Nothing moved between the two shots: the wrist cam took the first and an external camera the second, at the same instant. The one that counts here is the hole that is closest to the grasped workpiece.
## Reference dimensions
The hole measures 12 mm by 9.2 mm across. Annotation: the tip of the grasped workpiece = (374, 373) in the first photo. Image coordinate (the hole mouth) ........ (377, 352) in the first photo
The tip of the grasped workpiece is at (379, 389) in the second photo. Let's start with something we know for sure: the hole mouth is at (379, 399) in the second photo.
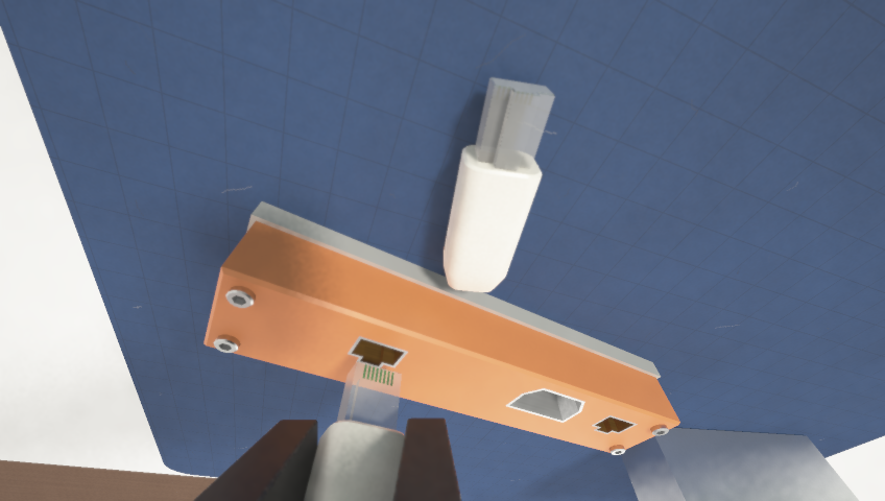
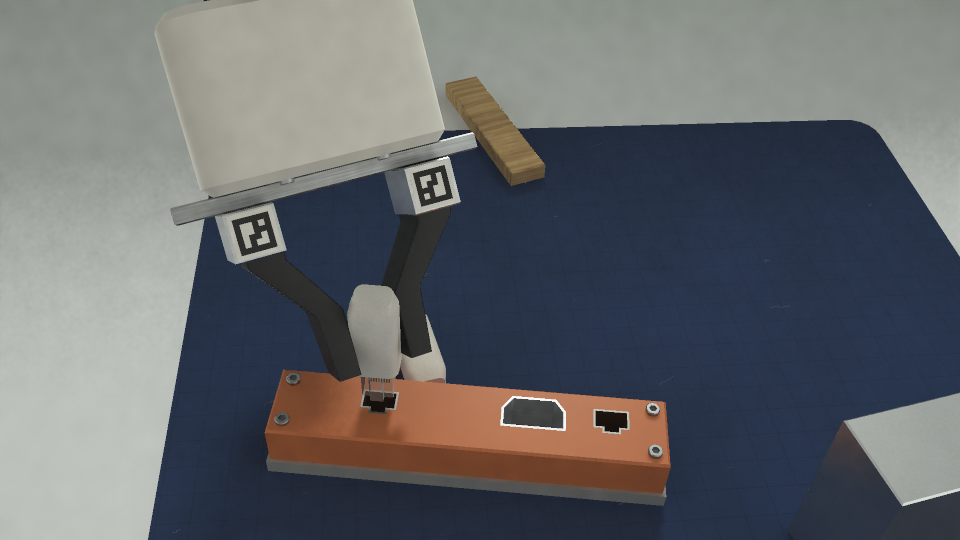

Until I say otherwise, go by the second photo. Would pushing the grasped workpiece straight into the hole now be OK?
Yes. It's lined up and straight, so slide it straight in.
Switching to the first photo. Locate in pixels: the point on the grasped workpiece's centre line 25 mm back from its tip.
(355, 493)
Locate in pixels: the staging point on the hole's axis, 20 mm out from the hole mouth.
(365, 432)
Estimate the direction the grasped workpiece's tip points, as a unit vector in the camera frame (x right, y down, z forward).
[-0.02, -0.62, 0.78]
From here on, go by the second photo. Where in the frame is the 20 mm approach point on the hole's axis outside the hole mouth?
(377, 366)
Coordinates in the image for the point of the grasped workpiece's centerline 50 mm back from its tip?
(372, 298)
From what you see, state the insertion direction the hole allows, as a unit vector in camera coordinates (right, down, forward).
[-0.03, 0.71, 0.70]
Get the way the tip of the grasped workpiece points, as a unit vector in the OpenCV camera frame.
[-0.03, 0.71, 0.70]
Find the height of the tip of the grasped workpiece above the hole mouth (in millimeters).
6.0 mm
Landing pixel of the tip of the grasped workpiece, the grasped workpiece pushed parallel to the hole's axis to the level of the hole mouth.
(379, 399)
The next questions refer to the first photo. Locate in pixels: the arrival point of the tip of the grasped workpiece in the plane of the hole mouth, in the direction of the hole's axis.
(377, 352)
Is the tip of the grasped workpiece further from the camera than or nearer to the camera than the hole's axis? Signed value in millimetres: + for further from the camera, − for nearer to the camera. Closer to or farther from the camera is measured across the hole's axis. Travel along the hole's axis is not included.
-0.1
